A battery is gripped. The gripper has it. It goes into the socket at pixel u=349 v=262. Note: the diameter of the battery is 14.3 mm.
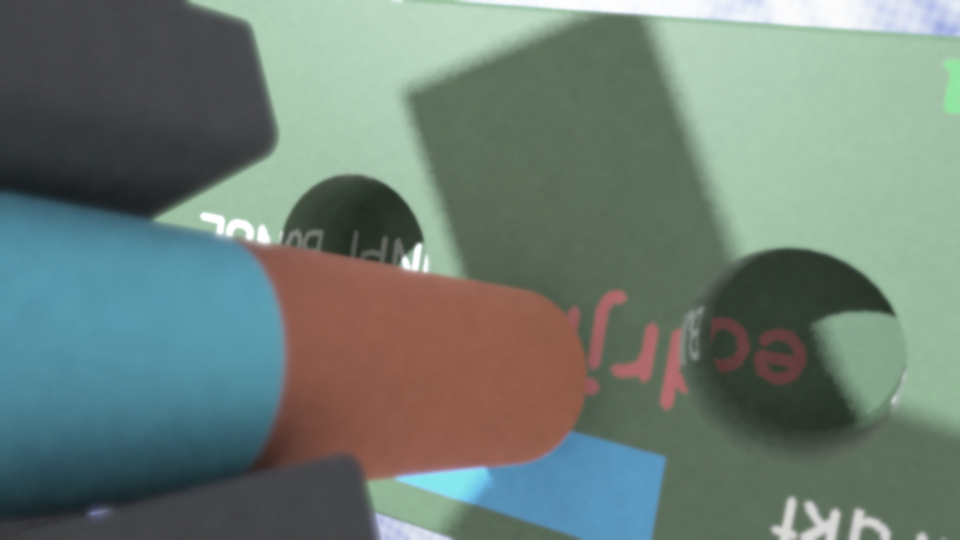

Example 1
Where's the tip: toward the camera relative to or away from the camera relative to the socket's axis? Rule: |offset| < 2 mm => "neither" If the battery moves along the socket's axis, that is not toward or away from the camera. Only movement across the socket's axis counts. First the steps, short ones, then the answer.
Tip at (511, 375), socket at (349, 262)
Gap along the axis ≈ 1.5 mm
Pushed straight in, it lands at (518, 373)
Its miss has a component of 147.6 px toward the camera
Scale that way ≈ 10.08 px/mm
Offset = 147.6 / 10.08 = 14.6 mm
=> toward

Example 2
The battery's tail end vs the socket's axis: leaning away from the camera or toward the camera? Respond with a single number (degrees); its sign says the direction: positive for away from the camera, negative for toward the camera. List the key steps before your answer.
If it were straight, the battery would be seen about 25° from end-on
It's seen about 32° from end-on
Its tail end leans 32 - 25 = 7° away from the camera, so its tip points toward the camera
=> +7

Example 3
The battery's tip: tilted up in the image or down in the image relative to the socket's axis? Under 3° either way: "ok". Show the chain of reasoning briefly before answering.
Tip at (511, 375)
30 mm back along its center line: (223, 364)
If it were straight, that would be at (287, 455)
The difference has a component of 97.0 px up in the image
At about 18.56 px/mm, that's 97.0 / 18.56 = 5.2 mm
Its tail end leans asin(5.2 / 30) = 10° that way, so its tip points down in the image
=> down
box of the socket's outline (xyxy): [278, 173, 427, 349]
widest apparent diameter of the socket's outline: 176 px
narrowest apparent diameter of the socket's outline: 148 px
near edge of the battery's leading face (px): (588, 364)
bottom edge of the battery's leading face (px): (517, 464)
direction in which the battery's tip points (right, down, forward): [0.56, 0.11, 0.82]
